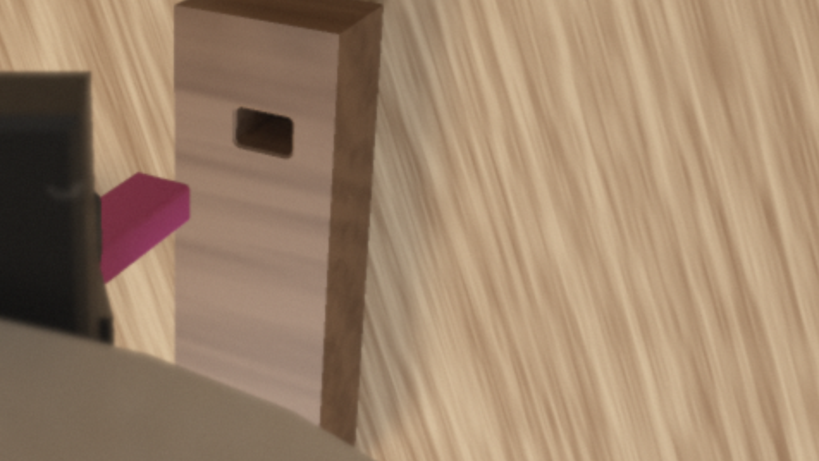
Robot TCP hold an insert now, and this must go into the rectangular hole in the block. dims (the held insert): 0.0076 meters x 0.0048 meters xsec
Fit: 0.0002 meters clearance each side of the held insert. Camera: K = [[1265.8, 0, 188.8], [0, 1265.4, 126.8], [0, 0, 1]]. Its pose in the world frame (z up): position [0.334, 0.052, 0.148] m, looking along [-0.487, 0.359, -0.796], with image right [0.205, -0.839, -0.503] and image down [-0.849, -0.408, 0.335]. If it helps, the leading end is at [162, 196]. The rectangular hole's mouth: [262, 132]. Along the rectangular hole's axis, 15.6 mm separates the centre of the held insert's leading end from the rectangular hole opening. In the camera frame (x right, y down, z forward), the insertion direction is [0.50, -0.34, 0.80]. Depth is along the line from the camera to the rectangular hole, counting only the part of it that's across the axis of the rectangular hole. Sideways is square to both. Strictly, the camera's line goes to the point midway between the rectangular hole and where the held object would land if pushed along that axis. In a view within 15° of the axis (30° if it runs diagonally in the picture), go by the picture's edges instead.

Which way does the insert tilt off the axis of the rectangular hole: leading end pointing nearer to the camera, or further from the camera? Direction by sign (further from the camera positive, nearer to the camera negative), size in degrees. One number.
0
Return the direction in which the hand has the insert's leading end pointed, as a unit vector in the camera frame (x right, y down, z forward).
[0.50, -0.33, 0.80]
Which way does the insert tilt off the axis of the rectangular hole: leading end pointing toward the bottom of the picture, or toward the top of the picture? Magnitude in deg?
0°
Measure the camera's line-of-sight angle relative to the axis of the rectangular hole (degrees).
35
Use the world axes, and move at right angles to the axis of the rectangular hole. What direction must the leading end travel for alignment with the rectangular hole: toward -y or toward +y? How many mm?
4.2 mm -y
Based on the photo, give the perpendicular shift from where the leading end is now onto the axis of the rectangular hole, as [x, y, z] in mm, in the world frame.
[4.7, -4.2, 0.0]
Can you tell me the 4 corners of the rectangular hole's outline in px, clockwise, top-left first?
[235, 106], [292, 119], [290, 157], [234, 144]
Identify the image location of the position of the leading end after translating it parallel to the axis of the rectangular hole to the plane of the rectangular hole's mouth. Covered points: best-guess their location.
[226, 150]
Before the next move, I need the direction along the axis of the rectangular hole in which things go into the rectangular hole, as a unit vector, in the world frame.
[0.00, 0.00, -1.00]
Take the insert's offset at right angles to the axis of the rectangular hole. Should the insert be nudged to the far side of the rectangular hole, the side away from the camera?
No
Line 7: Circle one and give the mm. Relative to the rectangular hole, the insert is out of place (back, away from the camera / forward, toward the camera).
Back, away from the camera, 6.2 mm
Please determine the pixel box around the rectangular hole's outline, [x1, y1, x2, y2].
[234, 106, 292, 157]
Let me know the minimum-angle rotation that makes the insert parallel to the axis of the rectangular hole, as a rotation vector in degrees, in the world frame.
[0, 0, 0]
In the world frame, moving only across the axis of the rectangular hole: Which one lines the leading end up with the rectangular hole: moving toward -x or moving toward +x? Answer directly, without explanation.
+x
